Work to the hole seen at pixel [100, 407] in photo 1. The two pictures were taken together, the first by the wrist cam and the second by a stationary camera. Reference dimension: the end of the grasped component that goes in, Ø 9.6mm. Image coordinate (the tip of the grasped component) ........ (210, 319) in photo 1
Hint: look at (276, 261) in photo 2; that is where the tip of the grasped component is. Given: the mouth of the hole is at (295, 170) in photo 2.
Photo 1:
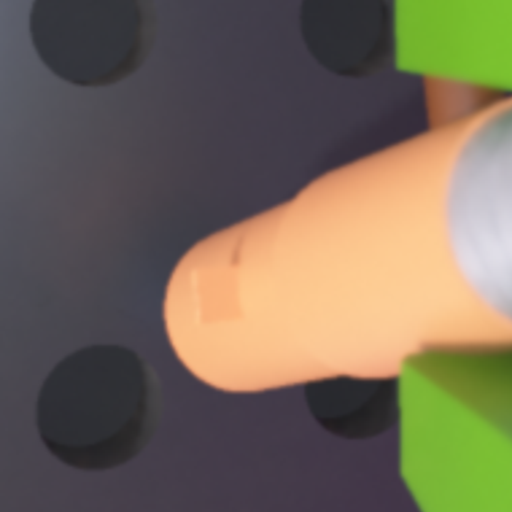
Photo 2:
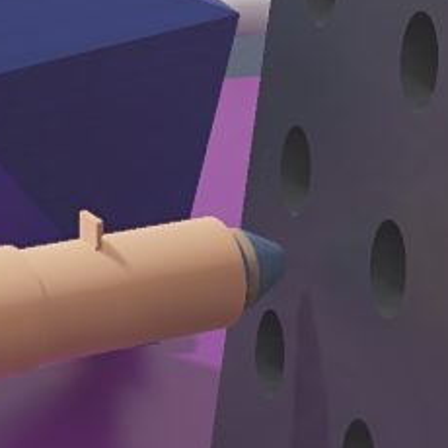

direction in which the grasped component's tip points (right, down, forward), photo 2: [0.86, -0.12, 0.50]
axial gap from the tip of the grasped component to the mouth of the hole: 4 mm
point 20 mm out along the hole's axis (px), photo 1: (150, 467)
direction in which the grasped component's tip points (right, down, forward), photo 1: [-0.45, 0.25, 0.86]
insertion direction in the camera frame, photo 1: [-0.39, -0.02, 0.92]
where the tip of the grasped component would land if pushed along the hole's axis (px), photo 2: (304, 261)
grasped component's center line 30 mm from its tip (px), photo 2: (55, 302)

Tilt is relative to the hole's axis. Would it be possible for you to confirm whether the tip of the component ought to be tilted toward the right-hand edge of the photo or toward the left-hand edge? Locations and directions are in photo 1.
It ought to be tilted toward the right-hand edge.

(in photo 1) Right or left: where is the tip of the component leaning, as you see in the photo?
left
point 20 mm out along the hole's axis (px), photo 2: (136, 165)

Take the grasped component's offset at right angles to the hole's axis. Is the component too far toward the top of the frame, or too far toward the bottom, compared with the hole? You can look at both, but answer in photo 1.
Too far toward the top

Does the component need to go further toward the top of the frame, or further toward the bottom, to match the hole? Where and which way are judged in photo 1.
Further toward the bottom

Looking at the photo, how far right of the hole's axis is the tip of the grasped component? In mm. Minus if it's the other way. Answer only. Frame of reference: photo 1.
9

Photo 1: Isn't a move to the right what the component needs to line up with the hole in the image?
No

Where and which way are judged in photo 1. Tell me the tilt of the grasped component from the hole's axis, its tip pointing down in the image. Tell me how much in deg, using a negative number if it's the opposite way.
15.5

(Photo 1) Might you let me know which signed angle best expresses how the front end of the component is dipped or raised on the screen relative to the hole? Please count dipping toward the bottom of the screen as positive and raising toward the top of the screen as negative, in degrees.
+15.5°
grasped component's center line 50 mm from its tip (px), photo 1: (468, 240)
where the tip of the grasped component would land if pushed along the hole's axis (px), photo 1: (200, 312)
